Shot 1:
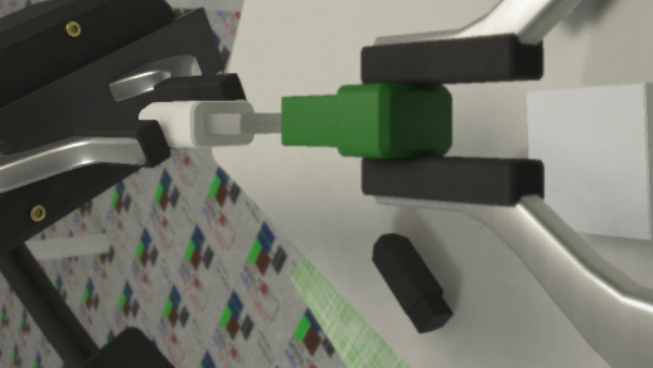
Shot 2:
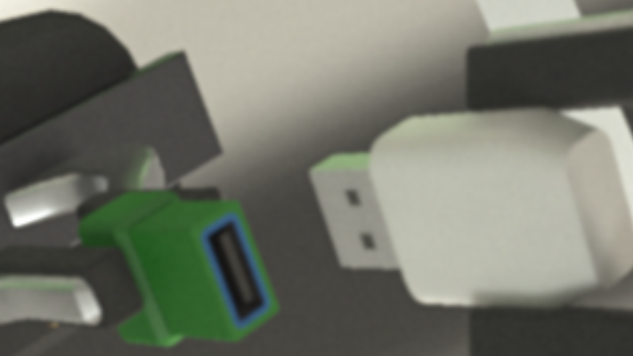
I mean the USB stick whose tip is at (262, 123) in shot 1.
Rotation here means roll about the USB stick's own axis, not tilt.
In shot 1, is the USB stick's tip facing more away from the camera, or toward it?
toward

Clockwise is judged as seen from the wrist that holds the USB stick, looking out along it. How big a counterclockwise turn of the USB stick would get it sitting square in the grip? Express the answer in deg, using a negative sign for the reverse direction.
-25

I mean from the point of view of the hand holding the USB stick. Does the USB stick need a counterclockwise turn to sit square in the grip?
no

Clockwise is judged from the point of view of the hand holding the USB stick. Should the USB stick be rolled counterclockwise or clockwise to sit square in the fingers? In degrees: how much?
clockwise, 25 degrees

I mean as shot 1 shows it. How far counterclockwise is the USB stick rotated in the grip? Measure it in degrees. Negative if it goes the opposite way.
-25
